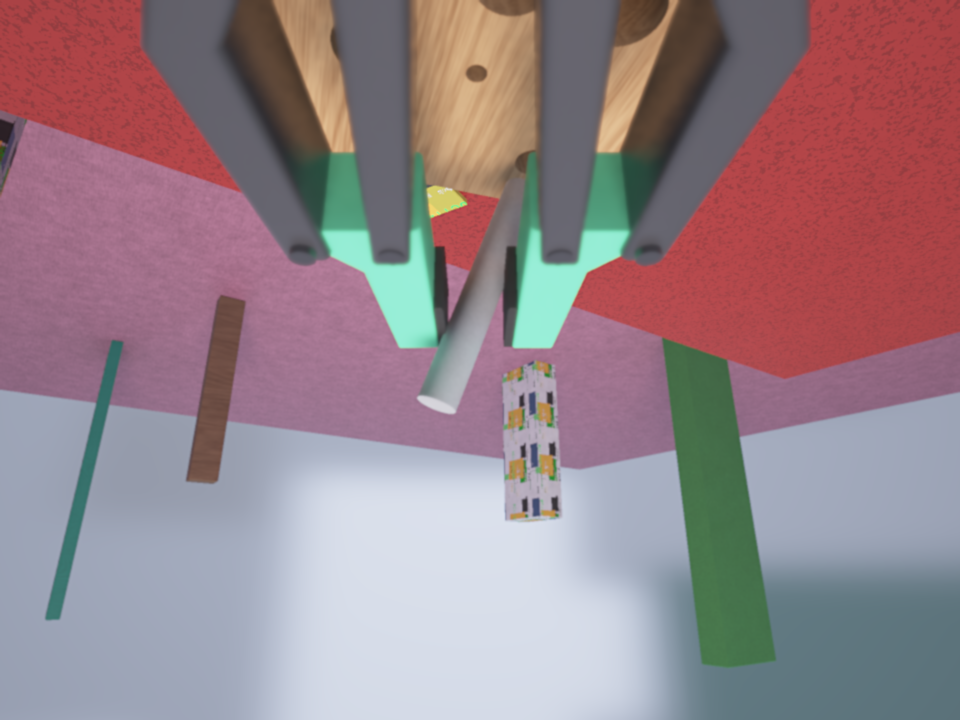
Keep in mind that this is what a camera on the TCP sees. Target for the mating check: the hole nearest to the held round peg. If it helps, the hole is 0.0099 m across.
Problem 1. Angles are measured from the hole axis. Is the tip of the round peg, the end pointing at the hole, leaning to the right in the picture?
Yes

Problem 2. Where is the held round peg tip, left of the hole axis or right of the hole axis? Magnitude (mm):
left, 3 mm

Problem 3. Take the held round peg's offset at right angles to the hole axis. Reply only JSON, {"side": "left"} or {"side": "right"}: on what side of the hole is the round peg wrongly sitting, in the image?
{"side": "left"}

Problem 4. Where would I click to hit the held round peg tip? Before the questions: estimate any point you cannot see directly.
[522, 190]

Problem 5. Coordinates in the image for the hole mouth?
[533, 162]

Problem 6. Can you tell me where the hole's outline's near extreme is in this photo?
[532, 150]

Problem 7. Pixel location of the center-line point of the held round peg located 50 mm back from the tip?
[455, 356]

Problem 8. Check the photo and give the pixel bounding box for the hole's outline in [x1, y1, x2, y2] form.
[514, 150, 551, 174]

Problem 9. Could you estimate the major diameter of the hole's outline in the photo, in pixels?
37 px

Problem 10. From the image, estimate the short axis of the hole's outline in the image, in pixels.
24 px

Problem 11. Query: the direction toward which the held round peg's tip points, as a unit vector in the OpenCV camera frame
[0.34, -0.88, 0.33]

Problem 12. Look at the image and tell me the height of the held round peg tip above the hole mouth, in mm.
9 mm

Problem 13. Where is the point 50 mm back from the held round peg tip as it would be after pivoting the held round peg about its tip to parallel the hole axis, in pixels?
[528, 368]

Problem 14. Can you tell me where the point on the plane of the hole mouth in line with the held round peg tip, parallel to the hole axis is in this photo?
[521, 162]
